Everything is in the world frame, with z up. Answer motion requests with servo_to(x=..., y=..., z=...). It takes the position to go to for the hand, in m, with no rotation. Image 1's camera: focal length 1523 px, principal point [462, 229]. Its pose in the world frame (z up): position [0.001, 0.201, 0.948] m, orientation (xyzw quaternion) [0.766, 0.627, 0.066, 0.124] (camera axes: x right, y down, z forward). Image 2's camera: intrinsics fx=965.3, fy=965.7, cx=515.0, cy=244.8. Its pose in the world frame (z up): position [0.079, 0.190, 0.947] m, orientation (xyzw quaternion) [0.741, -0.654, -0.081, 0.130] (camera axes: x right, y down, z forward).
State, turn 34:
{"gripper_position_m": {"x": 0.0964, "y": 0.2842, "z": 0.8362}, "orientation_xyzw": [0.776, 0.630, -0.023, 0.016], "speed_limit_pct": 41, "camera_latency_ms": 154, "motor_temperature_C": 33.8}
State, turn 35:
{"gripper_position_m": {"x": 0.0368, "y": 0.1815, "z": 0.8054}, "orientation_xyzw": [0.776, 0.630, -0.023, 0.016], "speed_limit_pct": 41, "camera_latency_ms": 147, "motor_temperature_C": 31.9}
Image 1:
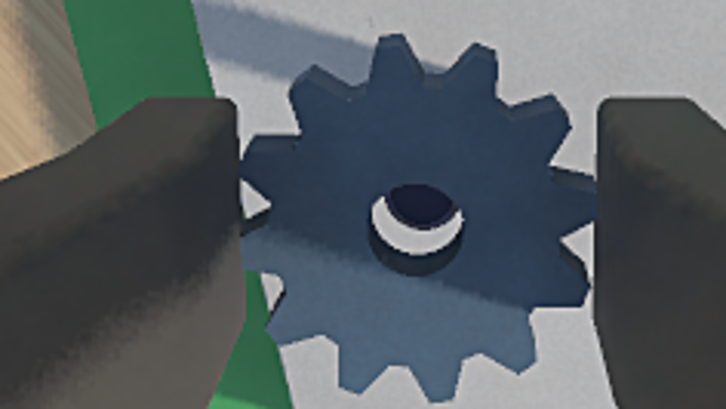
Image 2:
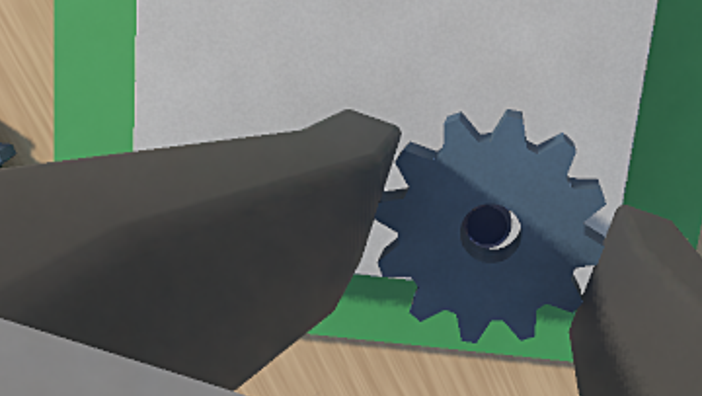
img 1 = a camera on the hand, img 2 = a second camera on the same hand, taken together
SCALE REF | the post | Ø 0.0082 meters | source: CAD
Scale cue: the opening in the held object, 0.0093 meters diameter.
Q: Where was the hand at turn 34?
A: {"x": 0.0964, "y": 0.2842, "z": 0.8362}
